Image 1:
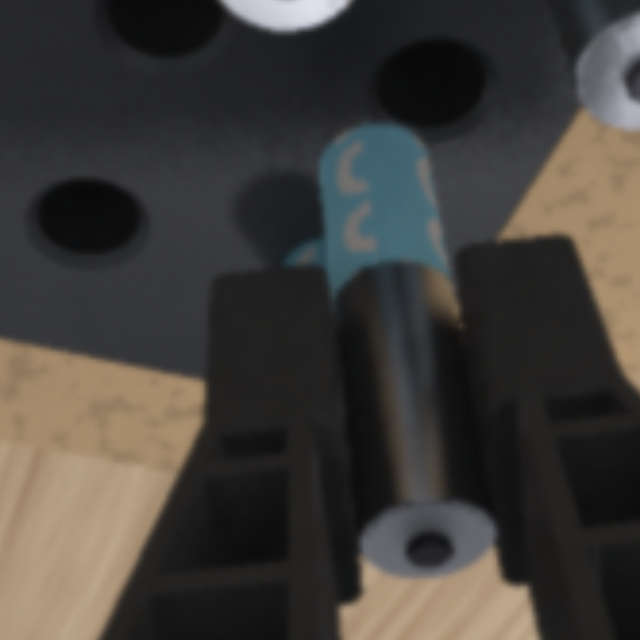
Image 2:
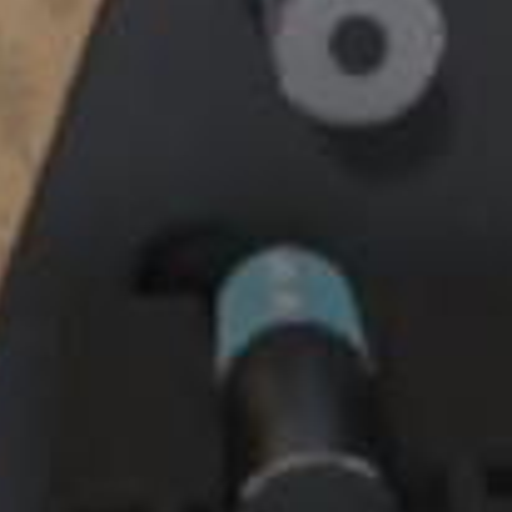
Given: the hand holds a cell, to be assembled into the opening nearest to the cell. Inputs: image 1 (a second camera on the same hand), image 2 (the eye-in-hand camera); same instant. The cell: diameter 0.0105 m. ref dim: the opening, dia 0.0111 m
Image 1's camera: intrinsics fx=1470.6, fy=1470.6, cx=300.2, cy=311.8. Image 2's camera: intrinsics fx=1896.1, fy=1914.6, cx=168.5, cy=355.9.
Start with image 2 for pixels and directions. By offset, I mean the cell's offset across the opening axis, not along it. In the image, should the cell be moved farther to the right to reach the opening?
No
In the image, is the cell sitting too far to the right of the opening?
Yes
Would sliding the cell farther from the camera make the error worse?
No
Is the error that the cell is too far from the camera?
No
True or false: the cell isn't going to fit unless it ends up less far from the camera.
False
